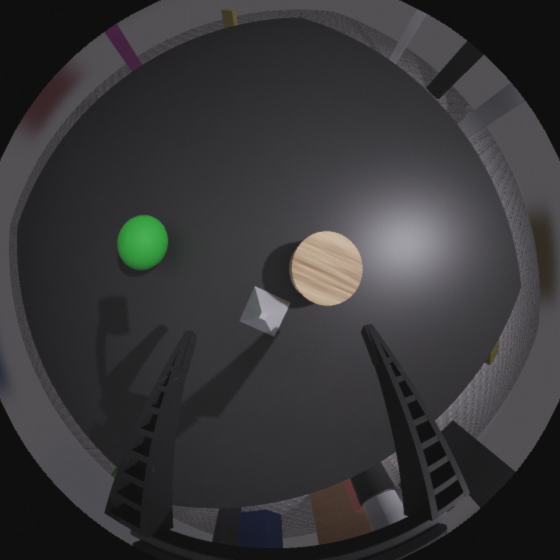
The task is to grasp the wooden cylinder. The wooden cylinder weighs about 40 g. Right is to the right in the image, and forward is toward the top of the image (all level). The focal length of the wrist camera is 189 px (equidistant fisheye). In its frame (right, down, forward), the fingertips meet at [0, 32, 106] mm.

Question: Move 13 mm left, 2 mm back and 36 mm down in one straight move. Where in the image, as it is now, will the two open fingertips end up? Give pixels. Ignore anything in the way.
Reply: [199, 323] and [327, 320]

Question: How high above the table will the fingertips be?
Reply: 26 mm

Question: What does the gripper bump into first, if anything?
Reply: Nothing

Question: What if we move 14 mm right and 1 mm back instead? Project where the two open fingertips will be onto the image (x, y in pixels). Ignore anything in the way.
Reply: [217, 337] and [380, 328]

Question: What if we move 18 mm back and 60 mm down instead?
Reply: [222, 334] and [332, 330]
